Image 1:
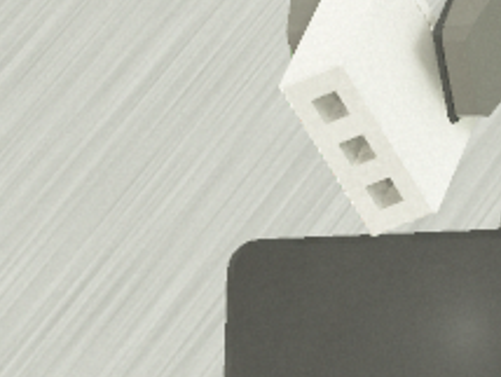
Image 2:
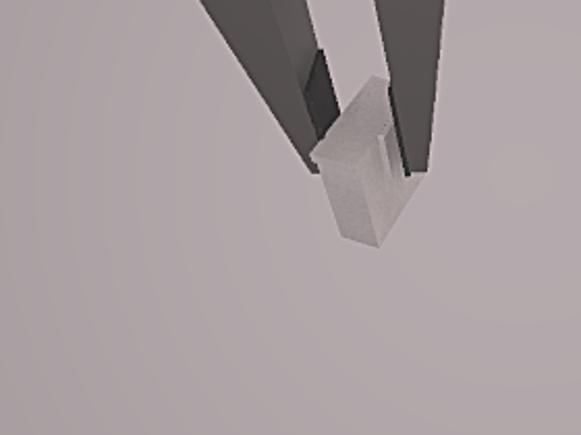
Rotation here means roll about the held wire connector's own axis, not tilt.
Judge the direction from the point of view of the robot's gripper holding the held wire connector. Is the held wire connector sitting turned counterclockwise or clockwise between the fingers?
Clockwise
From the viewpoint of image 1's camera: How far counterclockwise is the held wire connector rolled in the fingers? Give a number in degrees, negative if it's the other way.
+20
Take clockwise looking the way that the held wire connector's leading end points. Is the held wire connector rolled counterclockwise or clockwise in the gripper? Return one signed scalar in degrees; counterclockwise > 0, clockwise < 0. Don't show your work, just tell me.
-20
